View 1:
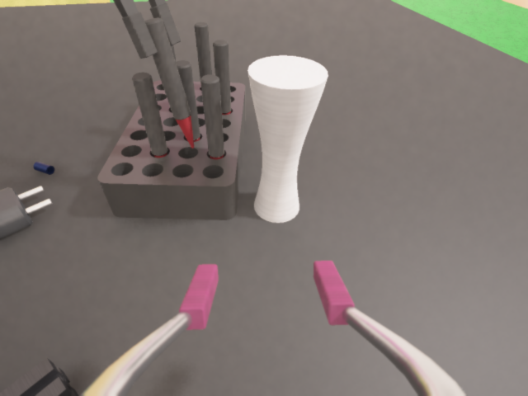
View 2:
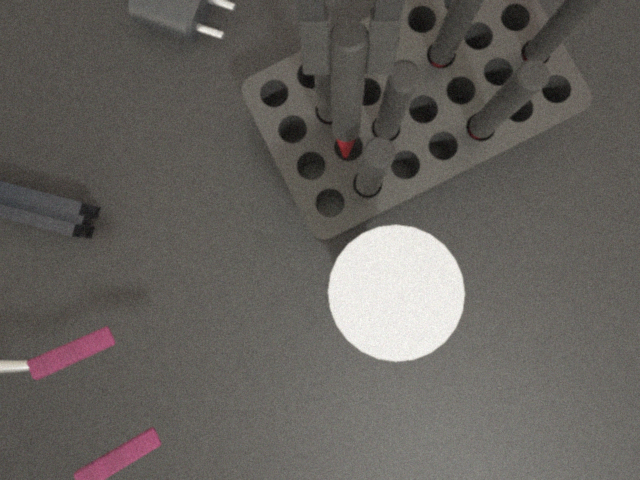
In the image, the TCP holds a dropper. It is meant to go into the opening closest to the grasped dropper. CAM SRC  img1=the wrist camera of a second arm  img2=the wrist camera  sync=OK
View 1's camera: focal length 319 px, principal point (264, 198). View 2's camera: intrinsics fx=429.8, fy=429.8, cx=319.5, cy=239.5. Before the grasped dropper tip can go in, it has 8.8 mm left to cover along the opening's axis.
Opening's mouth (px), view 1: (188, 152)

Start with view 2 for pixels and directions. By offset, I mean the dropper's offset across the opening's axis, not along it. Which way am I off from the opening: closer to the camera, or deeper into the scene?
Closer to the camera.

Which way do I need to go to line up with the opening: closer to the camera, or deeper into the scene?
Deeper into the scene.
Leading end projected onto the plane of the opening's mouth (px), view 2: (345, 160)
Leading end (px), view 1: (192, 147)
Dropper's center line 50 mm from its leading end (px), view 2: (347, 98)
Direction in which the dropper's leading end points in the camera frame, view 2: [0.04, 0.26, 0.97]
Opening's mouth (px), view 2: (348, 146)
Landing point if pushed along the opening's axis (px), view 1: (194, 156)

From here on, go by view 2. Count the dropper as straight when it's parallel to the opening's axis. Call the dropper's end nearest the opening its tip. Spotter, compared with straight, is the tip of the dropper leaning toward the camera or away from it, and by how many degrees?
Toward the camera, 10°
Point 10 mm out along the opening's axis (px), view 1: (186, 141)
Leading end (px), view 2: (345, 155)
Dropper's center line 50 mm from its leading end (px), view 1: (171, 81)

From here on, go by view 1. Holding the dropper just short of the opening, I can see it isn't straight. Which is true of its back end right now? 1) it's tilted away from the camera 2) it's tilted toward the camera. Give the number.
1

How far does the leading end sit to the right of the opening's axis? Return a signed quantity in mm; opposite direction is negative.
4.1
